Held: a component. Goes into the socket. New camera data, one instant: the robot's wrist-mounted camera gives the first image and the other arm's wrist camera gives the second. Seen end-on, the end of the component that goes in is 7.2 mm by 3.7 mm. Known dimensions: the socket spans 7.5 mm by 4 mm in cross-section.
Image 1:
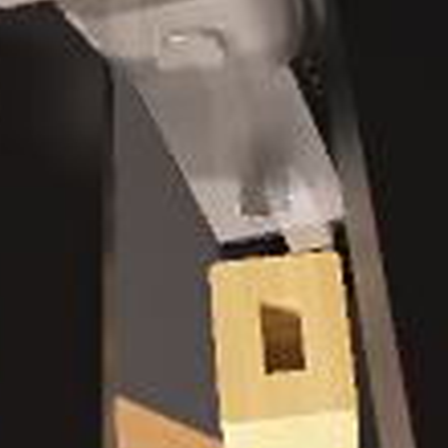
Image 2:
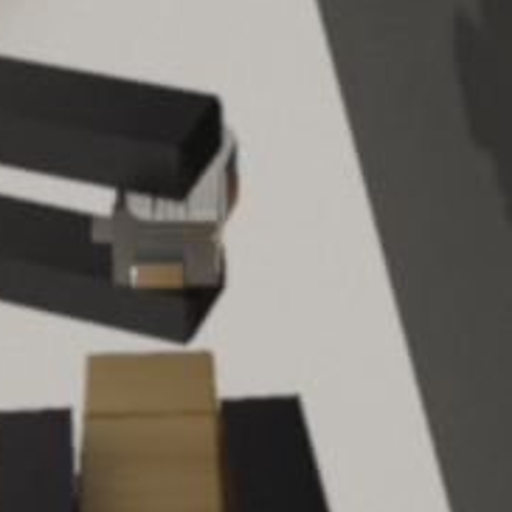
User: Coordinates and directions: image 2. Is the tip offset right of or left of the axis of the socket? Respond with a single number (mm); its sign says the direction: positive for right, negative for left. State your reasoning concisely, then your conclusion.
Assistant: Tip at (158, 275), socket at (150, 391)
Gap along the axis ≈ 21.2 mm
Pushed straight in, it lands at (159, 369)
Its miss has a component of 9.1 px right
Scale that way ≈ 7.78 px/mm
Offset = 9.1 / 7.78 = 1.2 mm
Final answer: +1.2

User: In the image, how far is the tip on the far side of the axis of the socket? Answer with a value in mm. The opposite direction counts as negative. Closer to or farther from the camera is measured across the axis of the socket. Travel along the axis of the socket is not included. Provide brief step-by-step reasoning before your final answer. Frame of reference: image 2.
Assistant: Image 2: tip at (158, 275), socket at (150, 391)
Image 1: tip at (310, 215), socket at (281, 334)
Let g be the gap along the axis, d the offset away from image 2's camera, and s the offset to the right in image 2
s ≈ 1.2 mm
In image 2 it looks 16.0 mm out along the axis: 0.62 g - 0.78 d = 16.0
In image 1 it looks 3.6 mm across the axis (right is positive): -1.0 d - 0.03 s = 3.6
Solving: g = 21.2 mm, d = -3.6 mm
Final answer: -3.6

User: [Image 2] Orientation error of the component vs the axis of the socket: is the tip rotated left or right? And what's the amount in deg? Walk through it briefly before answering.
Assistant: Tip at (158, 275)
20 mm back along its center line: (169, 225)
If it were straight, that would be at (158, 201)
The difference has a component of 10.9 px right
At about 6.58 px/mm, that's 10.9 / 6.58 = 1.7 mm
Its tail end leans asin(1.7 / 20) = 5° that way, so its tip points left
Final answer: Left, 5°

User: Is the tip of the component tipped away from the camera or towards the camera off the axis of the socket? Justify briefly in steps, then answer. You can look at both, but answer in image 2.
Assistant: Tip at (158, 275)
20 mm back along its center line: (169, 225)
If it were straight, that would be at (158, 201)
The difference has a component of 22.4 px away from the camera
At about 5.62 px/mm, that's 22.4 / 5.62 = 4.0 mm
Its tail end leans asin(4.0 / 20) = 12° that way, so its tip points towards the camera
Final answer: Towards
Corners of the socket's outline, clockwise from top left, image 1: (257, 300), (298, 296), (306, 370), (264, 374)
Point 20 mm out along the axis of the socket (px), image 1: (272, 238)
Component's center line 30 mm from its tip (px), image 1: (220, 22)
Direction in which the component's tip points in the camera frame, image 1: [0.23, 0.68, 0.70]
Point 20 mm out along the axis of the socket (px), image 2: (150, 301)
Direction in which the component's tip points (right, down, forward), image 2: [-0.04, 0.35, -0.94]
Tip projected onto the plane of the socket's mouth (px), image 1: (317, 318)

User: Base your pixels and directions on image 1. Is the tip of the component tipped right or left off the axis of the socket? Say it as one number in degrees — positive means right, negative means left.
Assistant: +12

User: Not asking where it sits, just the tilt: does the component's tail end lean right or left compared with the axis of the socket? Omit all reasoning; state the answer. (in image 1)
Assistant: Left
